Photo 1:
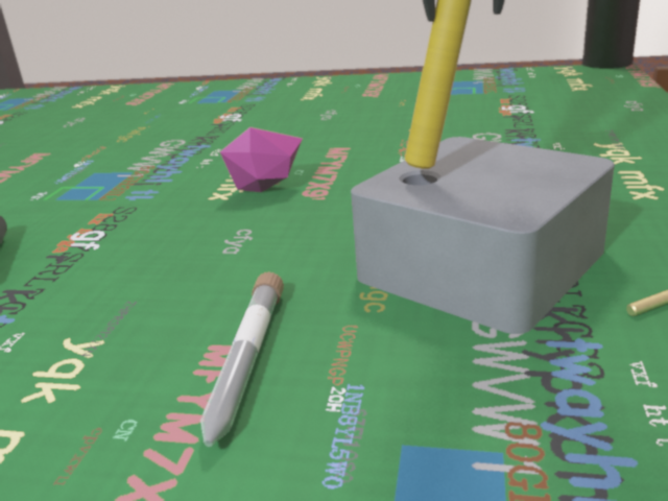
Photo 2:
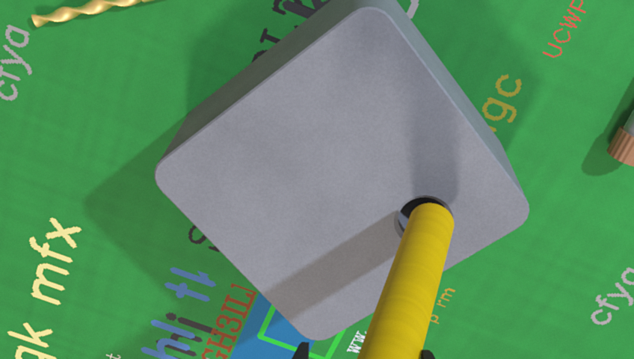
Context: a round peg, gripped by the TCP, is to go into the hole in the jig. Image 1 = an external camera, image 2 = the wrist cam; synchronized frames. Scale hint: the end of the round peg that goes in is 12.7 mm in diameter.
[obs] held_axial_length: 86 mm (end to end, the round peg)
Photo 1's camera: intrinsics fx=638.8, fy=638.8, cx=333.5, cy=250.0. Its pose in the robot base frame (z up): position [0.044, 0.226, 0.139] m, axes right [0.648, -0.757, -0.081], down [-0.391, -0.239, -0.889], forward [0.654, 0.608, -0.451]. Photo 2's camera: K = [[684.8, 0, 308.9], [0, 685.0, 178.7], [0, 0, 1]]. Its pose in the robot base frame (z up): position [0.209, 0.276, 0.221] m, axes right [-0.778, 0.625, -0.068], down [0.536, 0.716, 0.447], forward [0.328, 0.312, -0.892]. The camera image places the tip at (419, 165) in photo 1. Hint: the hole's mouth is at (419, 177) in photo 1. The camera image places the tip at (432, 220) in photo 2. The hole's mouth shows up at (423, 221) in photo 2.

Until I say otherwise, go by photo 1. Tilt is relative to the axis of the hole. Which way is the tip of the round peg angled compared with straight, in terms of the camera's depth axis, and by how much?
Toward the camera, 5.8°

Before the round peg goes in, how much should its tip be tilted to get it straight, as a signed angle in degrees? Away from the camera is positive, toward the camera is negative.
+5.8°

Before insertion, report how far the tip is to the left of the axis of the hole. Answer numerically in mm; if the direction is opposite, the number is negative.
0.2

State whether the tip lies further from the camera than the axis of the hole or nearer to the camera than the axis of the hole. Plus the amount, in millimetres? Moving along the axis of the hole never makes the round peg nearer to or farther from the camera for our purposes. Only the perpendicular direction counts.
nearer, 4.9 mm

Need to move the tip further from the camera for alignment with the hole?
yes

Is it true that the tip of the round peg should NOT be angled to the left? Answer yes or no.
yes

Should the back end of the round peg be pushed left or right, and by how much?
Left, 12.9°
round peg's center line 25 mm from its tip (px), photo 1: (431, 104)
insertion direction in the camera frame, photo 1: [0.08, 0.89, 0.45]
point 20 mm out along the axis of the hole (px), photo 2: (429, 258)
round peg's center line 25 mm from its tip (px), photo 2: (417, 269)
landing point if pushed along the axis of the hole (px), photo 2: (430, 208)
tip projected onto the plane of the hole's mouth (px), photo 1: (419, 181)
